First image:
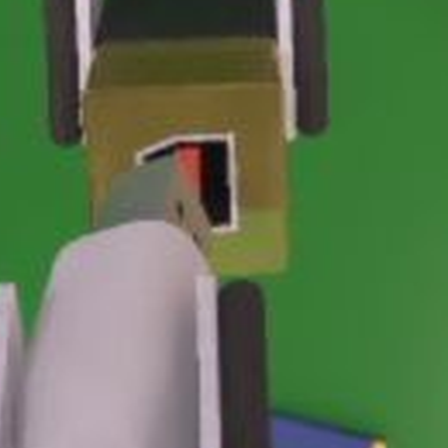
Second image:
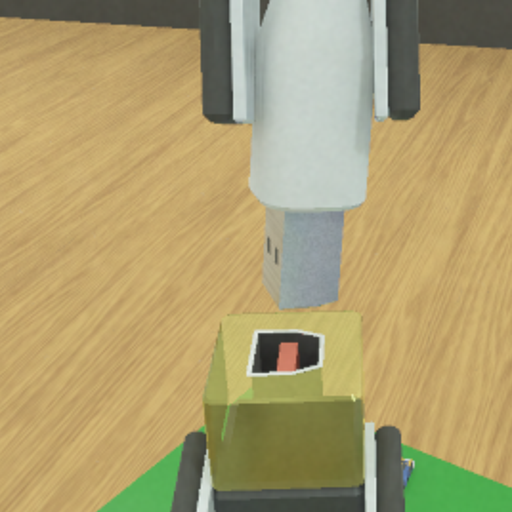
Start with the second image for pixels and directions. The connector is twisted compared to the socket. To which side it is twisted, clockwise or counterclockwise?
Counterclockwise
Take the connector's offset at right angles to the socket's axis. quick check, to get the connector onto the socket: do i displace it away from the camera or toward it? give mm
away from the camera, 3 mm
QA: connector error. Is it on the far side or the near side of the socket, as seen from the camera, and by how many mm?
Near side, 3 mm
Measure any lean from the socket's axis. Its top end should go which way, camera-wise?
Toward the camera.
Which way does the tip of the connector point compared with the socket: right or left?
Left
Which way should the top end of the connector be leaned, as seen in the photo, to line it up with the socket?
Left
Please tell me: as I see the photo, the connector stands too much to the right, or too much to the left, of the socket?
Too much to the right
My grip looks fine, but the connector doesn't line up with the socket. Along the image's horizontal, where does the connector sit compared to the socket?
To the right of it.
